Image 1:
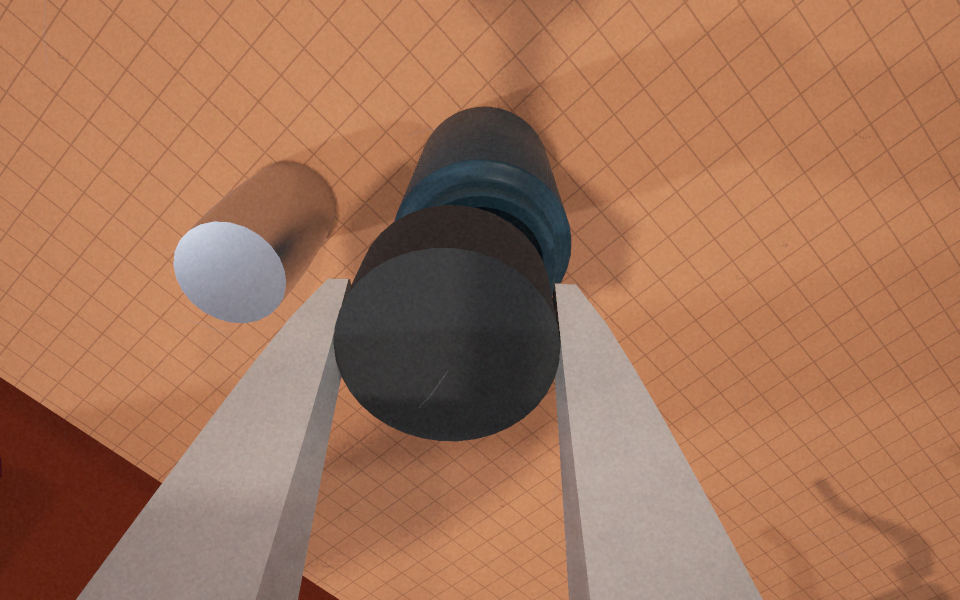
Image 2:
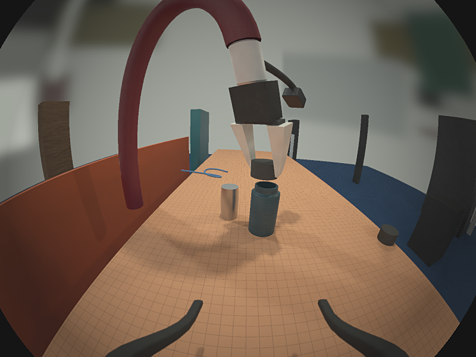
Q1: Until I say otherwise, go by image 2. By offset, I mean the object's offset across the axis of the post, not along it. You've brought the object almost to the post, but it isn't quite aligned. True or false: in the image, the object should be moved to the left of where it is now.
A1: False
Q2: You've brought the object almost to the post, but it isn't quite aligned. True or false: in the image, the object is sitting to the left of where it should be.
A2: True
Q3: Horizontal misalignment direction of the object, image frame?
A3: left
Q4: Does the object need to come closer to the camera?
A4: Yes.
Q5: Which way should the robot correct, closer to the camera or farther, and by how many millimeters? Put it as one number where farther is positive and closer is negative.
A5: -2.4 mm
